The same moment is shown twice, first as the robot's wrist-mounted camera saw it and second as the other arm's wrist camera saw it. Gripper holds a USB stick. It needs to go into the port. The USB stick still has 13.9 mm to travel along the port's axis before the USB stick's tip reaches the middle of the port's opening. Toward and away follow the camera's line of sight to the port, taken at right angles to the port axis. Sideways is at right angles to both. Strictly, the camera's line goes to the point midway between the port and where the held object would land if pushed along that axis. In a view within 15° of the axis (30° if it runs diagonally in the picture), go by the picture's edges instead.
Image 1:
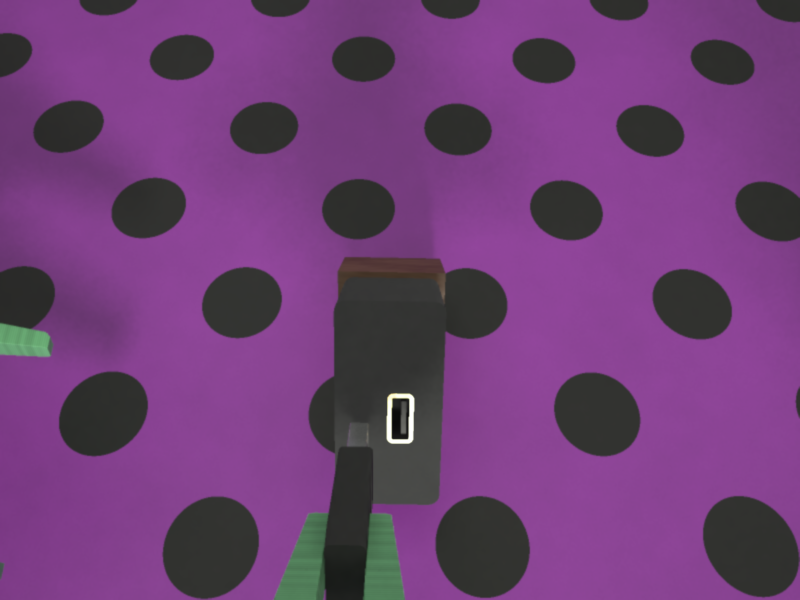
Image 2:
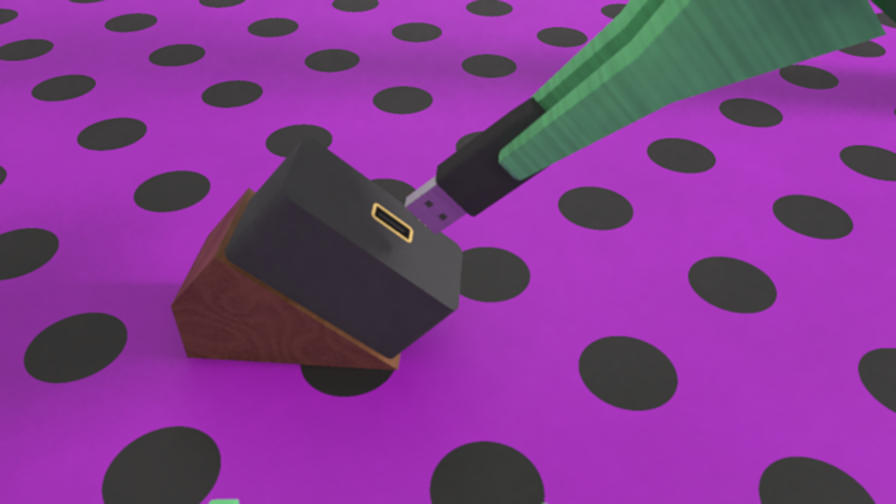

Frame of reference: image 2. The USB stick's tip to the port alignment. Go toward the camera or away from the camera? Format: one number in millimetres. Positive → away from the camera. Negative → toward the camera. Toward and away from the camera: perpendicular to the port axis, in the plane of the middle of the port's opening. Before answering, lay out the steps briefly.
Image 2: tip at x=420, y=216, port at x=392, y=222
Image 1: tip at x=359, y=442, port at x=400, y=418
Let g be the gap along the axis, d the offset away from image 2's camera, and s the offset downward in image 2
s ≈ 3.9 mm
In image 2 it looks 6.6 mm out along the axis: 0.84 g + 0.54 d - 0.01 s = 6.6
In image 1 it looks -10.3 mm across the axis (right is positive): 0.92 d - 0.39 s = -10.3
Solving: g = 14.0 mm, d = -9.5 mm
=> 9.5
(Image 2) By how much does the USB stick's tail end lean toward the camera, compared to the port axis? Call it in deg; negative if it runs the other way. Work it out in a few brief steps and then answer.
If it were straight, the USB stick would be seen about 60° from end-on
It's seen about 62° from end-on
Its tail end leans 62 - 60 = 2° away from the camera, so its tip points toward the camera
=> -2
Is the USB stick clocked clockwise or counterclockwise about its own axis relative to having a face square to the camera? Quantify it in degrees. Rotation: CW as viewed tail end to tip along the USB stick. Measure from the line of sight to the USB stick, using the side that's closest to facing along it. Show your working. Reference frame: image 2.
Across its tip, its midline runs from x=404, y=202 to x=436, y=230
Square to the camera, that would run from x=407, y=197 to x=434, y=235
So it's rolled about 25° counterclockwise
=> Counterclockwise, 25°
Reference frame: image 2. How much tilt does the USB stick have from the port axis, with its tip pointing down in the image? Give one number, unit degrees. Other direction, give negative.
-6
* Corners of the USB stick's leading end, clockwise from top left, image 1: x=350, y=422, x=368, y=422, x=368, y=463, x=350, y=462
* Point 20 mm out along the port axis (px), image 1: x=400, y=455
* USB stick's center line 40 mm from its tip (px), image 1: x=346, y=565
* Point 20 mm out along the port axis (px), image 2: x=438, y=180
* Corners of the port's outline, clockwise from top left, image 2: x=376, y=205, x=410, y=229, x=408, y=240, x=373, y=215
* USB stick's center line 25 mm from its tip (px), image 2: x=493, y=164
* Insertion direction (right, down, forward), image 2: [-0.66, 0.55, 0.51]
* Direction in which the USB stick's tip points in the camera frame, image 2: [-0.74, 0.49, 0.46]
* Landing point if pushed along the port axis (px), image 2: x=388, y=245
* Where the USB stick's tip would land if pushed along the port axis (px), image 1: x=362, y=418
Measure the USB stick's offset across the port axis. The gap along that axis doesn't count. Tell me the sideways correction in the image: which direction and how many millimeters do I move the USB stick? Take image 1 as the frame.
Right, 10.3 mm
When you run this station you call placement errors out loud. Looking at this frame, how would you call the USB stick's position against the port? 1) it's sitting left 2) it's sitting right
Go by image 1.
1
